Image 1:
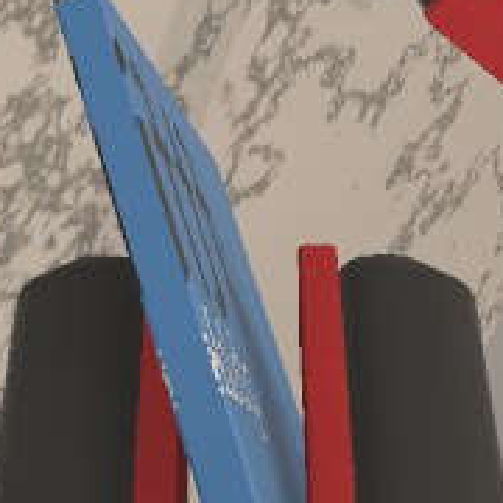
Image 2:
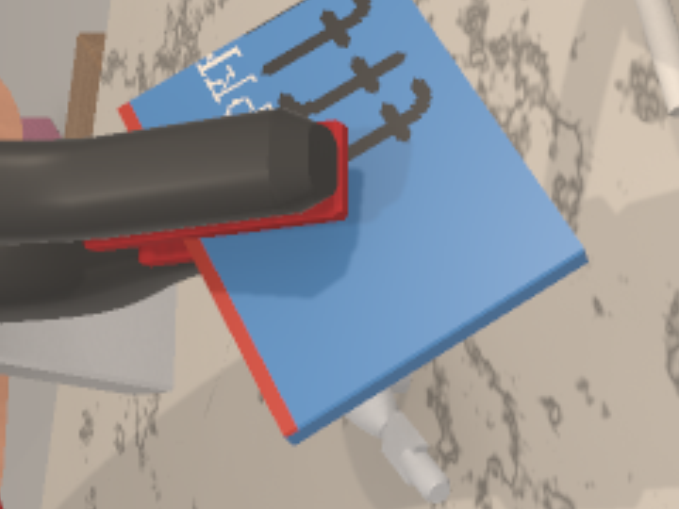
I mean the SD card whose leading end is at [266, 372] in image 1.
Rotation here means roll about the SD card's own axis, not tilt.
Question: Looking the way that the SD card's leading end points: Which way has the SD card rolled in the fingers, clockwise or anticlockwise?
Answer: Anticlockwise
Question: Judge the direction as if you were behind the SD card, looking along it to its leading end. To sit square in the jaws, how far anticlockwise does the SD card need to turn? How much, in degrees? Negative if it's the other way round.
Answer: -17
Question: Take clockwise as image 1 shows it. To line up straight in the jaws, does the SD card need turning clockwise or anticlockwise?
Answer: Clockwise
